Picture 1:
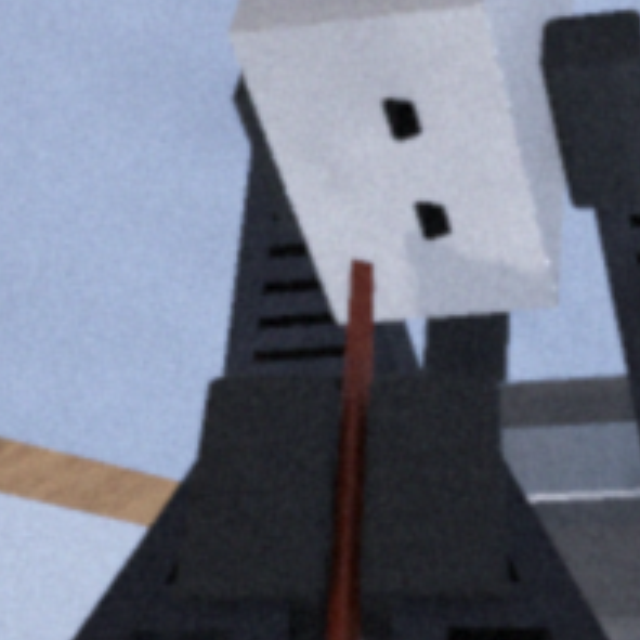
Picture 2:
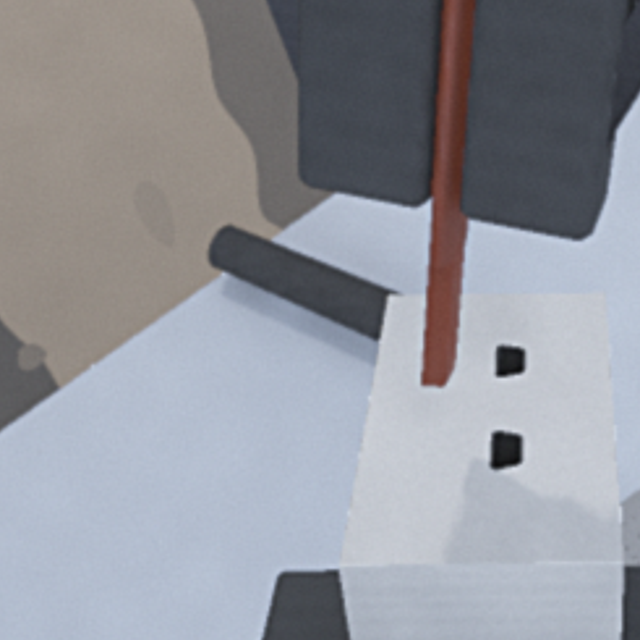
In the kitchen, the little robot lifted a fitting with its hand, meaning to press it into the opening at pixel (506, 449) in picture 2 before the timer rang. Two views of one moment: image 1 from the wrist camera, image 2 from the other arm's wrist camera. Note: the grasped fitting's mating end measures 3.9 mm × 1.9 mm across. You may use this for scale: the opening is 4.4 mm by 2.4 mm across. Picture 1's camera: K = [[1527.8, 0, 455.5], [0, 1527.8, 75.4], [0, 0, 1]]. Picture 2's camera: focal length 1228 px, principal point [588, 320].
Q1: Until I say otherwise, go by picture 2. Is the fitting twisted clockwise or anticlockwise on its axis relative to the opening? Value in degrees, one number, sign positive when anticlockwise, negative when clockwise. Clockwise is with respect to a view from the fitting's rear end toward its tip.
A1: -12.8
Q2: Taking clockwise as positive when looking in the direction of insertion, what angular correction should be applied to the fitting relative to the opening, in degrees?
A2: -12.8°
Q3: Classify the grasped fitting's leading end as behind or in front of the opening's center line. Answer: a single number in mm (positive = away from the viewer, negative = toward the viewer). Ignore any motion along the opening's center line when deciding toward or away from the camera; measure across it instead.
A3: 1
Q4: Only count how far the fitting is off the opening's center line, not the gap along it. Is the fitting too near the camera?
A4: No
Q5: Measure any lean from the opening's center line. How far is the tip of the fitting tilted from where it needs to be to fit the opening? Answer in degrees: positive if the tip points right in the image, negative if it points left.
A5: -7.0°
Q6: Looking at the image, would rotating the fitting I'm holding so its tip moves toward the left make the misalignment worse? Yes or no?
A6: Yes
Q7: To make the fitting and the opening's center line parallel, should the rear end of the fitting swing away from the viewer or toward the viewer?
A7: toward
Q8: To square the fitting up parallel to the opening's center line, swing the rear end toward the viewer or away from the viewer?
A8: toward
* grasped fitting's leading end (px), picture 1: [362, 276]
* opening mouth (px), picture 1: [433, 220]
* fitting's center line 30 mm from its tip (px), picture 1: [346, 595]
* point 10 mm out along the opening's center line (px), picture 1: [420, 310]
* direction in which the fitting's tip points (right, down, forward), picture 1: [-0.01, -0.58, 0.82]
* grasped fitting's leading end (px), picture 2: [439, 374]
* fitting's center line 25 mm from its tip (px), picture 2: [461, 60]
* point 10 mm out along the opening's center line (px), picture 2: [502, 347]
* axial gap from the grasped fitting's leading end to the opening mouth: 7 mm
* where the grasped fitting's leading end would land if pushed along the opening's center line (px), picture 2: [444, 442]
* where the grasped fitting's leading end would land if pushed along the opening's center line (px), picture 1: [373, 216]
